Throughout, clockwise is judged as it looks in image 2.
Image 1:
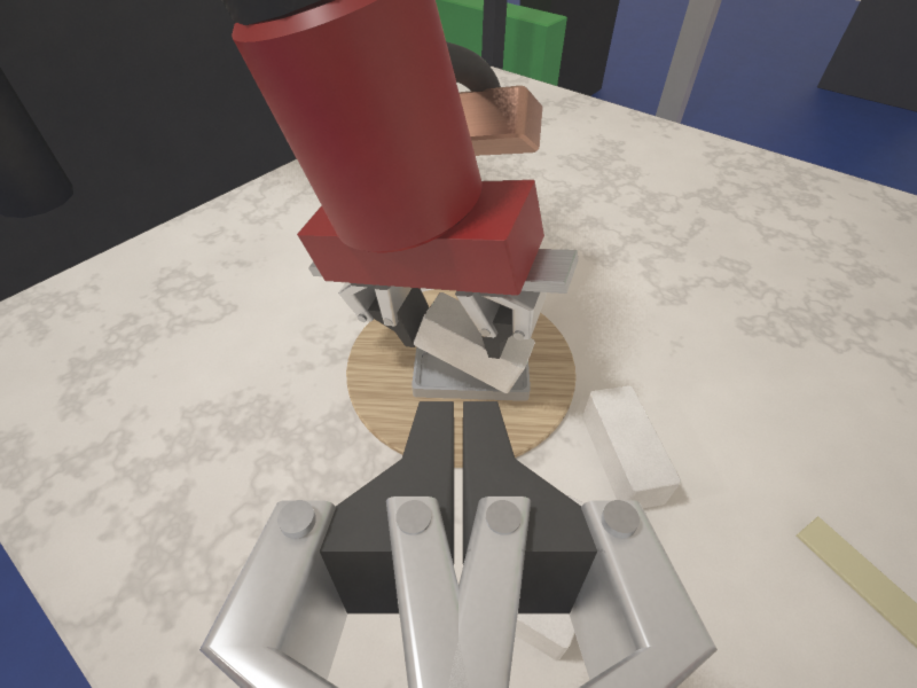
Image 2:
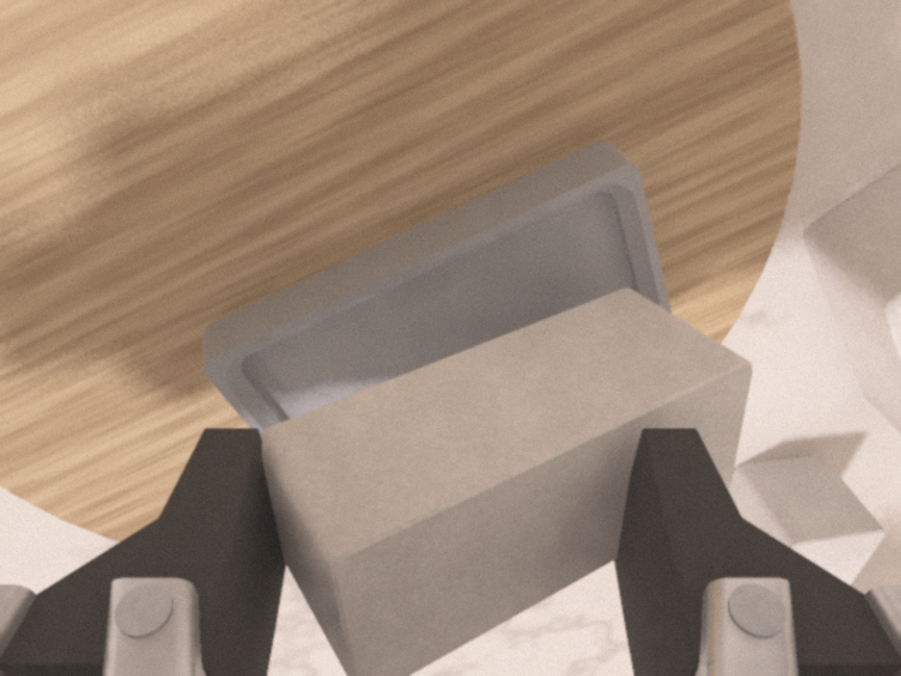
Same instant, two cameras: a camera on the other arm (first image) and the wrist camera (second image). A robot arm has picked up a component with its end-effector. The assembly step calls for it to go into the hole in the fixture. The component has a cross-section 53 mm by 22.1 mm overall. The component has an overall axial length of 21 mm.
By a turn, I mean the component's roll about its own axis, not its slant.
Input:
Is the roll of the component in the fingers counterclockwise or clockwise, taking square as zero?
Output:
Counterclockwise
